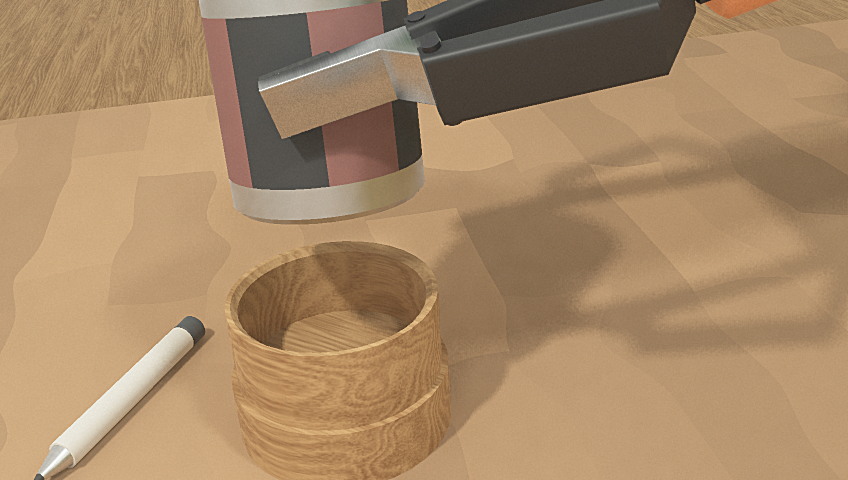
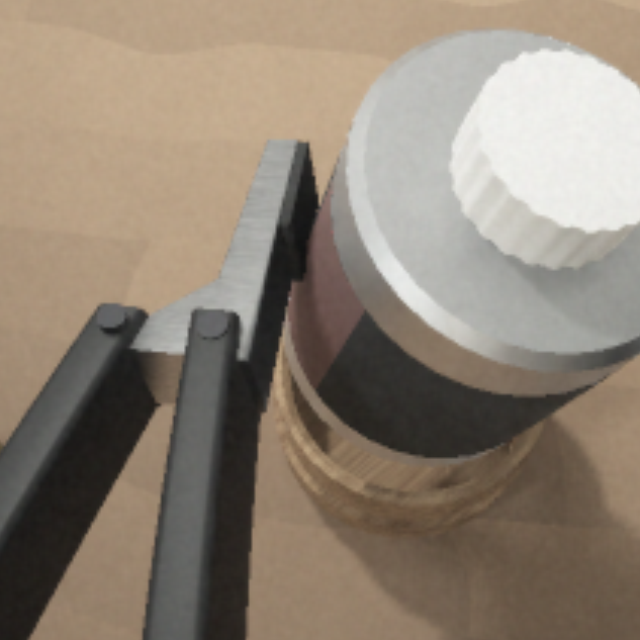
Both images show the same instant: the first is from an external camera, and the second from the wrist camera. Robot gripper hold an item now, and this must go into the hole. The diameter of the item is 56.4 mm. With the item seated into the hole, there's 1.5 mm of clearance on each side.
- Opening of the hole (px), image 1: (331, 293)
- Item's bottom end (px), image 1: (330, 196)
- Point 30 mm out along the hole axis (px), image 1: (321, 207)
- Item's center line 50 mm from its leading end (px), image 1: (307, 24)
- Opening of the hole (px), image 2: (415, 369)
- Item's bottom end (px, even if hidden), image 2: (419, 334)
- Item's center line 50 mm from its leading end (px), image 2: (500, 234)
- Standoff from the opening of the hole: 34 mm
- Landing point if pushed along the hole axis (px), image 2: (408, 381)
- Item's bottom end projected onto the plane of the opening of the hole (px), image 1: (341, 293)
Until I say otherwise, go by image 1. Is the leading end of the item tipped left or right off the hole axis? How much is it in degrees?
Right, 0.9°
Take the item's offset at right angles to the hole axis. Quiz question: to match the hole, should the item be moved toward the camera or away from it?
Away from it
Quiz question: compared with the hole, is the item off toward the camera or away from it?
Toward it
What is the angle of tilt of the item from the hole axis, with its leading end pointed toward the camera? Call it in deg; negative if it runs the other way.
10.4
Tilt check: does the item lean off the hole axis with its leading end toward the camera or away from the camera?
Toward
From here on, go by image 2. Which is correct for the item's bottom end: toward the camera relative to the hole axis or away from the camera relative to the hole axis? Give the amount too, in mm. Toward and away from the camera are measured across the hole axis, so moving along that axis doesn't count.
Toward, 3 mm
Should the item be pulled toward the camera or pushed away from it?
pushed
